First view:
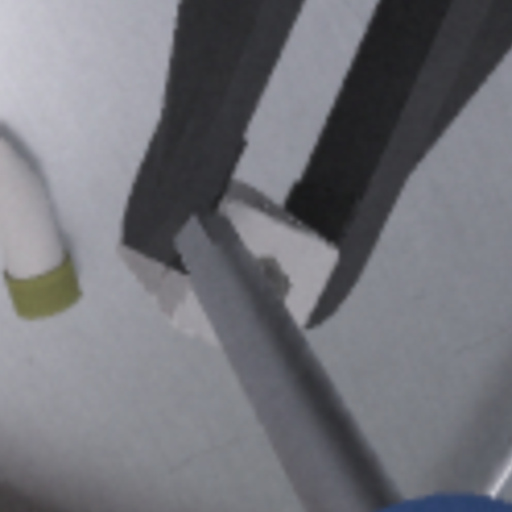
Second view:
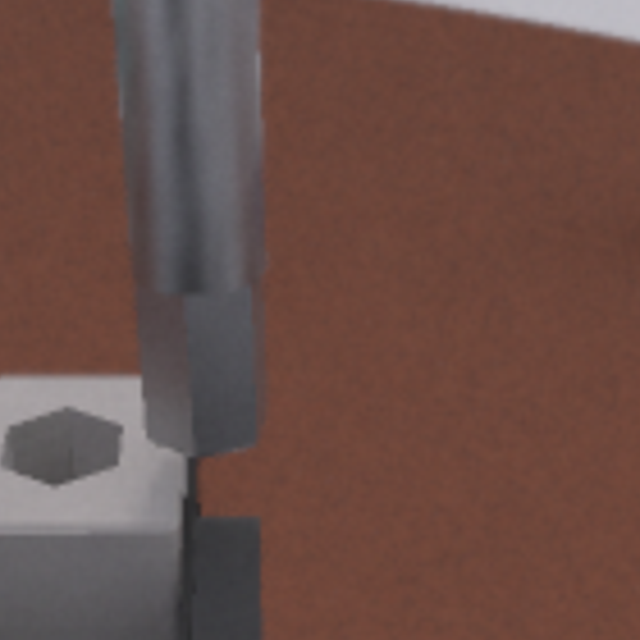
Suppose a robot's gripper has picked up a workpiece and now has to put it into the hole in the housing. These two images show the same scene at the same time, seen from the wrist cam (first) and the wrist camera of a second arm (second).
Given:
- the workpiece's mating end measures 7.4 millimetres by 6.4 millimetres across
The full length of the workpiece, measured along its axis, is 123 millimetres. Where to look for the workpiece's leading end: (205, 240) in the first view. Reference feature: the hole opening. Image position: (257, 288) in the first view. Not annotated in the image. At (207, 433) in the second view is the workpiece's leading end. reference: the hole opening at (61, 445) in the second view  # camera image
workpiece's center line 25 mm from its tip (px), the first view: (259, 335)
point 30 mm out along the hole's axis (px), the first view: (341, 367)
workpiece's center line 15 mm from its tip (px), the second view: (194, 183)
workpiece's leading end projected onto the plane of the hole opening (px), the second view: (208, 472)
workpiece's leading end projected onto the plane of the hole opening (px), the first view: (199, 234)
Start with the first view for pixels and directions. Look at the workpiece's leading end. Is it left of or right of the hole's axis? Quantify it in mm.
7 mm left
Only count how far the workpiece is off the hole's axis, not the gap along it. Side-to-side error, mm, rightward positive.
-7 mm
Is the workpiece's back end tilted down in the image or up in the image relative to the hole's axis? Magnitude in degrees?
8 degrees down
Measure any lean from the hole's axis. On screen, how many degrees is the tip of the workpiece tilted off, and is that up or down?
8°, up
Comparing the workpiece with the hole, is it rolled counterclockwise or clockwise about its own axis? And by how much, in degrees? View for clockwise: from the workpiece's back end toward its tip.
10 degrees clockwise
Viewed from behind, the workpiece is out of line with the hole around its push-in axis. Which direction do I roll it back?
Counterclockwise
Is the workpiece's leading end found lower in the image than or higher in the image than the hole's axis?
higher
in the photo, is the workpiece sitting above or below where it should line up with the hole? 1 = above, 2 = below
1
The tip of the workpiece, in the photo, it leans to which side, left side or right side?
right
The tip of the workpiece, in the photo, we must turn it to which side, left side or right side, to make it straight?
left
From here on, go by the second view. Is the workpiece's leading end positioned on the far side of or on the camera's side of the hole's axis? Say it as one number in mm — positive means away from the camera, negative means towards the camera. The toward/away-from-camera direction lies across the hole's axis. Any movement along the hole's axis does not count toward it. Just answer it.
-4
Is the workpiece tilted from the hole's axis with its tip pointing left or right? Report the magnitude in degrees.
1 degree right
